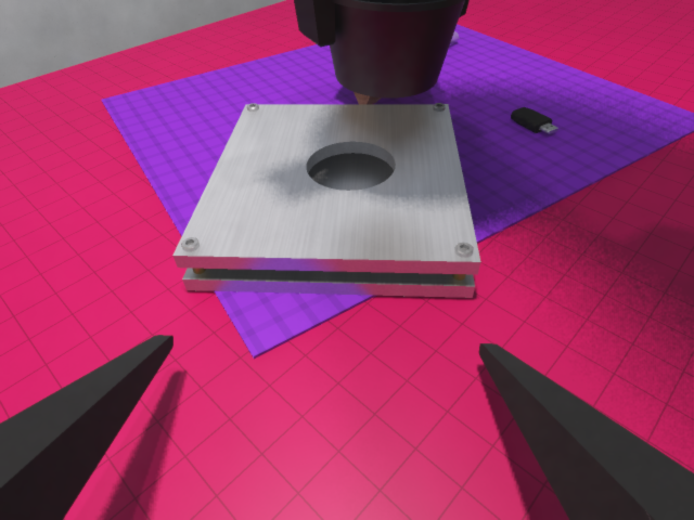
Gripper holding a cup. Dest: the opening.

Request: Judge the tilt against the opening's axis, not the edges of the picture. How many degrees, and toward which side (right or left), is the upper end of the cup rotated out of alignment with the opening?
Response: 2.1° to the right
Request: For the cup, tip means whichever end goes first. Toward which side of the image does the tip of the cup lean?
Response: Left
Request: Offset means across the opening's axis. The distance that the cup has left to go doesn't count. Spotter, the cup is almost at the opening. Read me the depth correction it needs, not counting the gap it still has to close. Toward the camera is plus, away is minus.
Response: -8 mm
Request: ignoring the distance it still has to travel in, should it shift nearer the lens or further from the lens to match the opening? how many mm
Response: further from the lens, 8 mm
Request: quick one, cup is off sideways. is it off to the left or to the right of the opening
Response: to the right
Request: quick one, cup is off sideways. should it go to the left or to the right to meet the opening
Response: to the left
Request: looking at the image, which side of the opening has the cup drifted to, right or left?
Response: right
